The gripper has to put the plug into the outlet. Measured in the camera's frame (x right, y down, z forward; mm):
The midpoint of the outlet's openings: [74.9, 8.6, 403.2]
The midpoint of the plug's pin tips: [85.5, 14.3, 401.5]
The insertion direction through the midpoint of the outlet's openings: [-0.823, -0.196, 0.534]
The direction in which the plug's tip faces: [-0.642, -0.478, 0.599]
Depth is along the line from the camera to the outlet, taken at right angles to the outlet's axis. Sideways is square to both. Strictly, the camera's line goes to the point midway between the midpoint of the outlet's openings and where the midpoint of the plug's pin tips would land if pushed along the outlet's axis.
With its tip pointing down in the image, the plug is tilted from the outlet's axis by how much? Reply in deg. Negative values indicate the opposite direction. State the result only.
-18
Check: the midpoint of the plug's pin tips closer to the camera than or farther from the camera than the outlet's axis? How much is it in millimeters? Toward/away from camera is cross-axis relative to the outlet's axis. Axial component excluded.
5 mm farther
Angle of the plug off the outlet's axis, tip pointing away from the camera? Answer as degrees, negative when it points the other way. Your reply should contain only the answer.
7
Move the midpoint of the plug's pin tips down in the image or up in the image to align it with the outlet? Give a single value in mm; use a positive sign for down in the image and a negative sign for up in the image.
-3
